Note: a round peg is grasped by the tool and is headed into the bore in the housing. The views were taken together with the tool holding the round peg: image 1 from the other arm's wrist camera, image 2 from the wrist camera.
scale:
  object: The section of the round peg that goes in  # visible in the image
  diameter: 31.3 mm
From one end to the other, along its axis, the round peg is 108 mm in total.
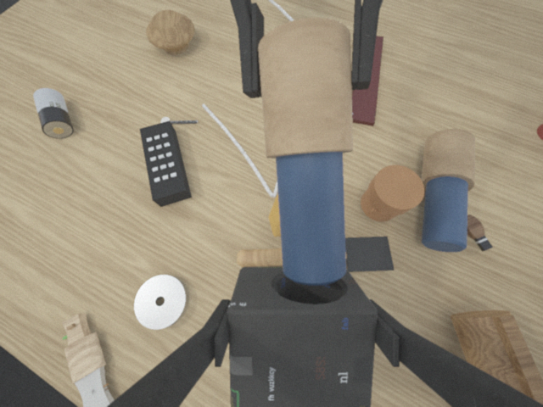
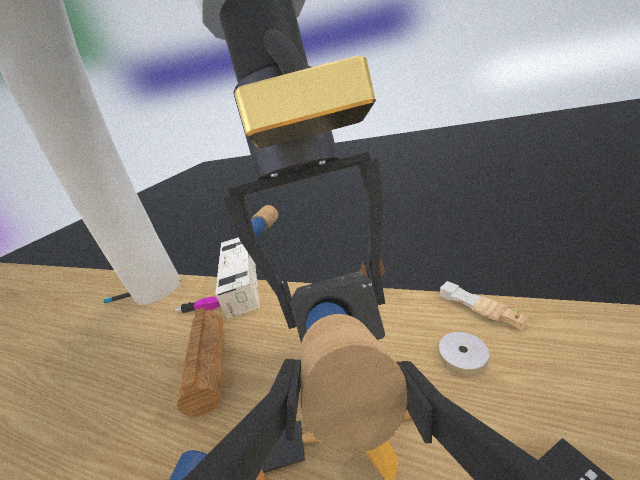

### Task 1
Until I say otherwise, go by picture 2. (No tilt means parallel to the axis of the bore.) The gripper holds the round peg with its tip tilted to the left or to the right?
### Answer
The tip is tilted to the left.
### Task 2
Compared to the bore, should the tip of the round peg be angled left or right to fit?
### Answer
Right.
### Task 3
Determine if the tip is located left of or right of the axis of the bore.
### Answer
Left
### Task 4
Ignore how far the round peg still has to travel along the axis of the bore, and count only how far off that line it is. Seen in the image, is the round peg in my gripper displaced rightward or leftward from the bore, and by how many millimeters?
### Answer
Leftward, 3 mm
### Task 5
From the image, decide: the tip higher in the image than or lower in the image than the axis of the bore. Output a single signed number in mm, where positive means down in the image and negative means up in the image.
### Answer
0
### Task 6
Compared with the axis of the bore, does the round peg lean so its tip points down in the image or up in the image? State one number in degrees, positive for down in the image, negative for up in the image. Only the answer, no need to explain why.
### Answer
0
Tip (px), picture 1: (314, 272)
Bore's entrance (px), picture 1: (308, 283)
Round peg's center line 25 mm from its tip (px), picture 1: (311, 224)
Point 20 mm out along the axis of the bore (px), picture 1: (309, 246)
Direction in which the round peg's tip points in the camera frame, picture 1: [0.07, 0.99, 0.14]
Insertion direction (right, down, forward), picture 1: [0.00, 0.99, 0.15]
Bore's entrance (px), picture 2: (330, 321)
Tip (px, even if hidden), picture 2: (327, 323)
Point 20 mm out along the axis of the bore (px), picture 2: (331, 328)
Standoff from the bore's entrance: 6 mm
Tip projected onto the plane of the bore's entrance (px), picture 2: (327, 321)
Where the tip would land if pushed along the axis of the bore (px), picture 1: (313, 284)
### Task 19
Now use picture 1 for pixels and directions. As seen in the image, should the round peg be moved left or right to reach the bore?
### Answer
Left
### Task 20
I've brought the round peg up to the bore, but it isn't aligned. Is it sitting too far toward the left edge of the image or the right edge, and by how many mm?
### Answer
The right edge, 3 mm
